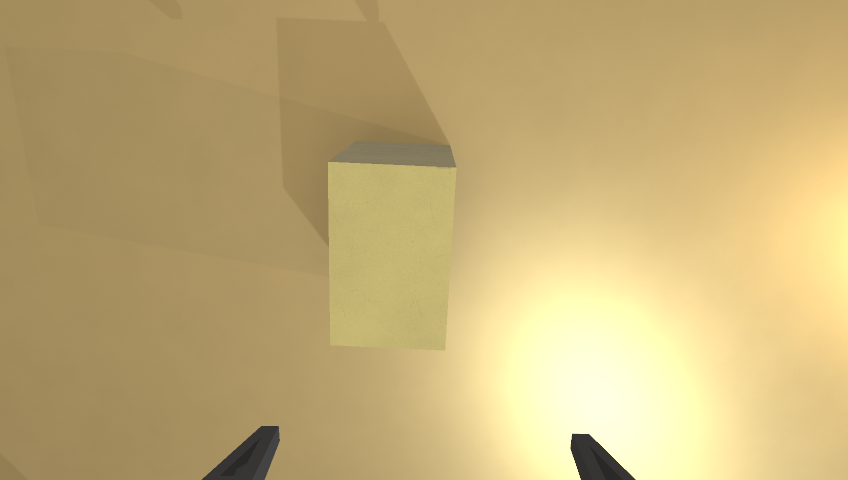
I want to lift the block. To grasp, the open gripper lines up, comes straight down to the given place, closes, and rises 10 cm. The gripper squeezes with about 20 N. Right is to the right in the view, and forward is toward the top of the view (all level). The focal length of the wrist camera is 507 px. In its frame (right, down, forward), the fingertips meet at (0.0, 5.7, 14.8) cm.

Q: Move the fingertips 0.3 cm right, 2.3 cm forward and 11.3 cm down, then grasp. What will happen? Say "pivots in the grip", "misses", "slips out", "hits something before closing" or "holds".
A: hits something before closing

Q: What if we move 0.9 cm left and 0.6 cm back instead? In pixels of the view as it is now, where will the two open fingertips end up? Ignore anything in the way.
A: (249, 451) and (537, 458)

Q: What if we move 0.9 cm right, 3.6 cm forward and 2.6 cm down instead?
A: (322, 285) and (589, 291)
